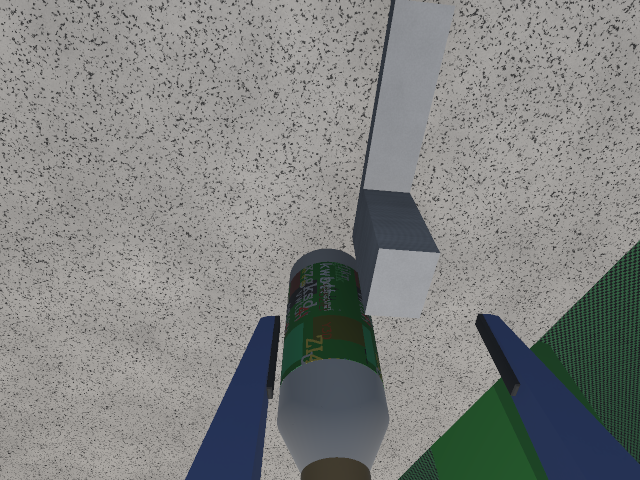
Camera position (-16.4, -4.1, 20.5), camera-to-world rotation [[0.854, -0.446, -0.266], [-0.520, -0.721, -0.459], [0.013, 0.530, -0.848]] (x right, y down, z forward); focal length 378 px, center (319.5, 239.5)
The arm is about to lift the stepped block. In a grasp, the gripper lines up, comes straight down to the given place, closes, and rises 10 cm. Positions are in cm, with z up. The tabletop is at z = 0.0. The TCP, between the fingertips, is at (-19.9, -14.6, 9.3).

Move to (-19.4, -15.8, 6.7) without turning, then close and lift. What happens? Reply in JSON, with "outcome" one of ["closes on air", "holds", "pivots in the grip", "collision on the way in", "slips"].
{"outcome": "holds"}

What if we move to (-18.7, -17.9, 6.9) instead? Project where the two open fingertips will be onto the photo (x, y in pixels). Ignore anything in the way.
(342, 316) and (503, 315)

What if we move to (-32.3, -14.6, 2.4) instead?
(129, 319) and (252, 318)

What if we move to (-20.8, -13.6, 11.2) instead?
(239, 349) and (462, 347)
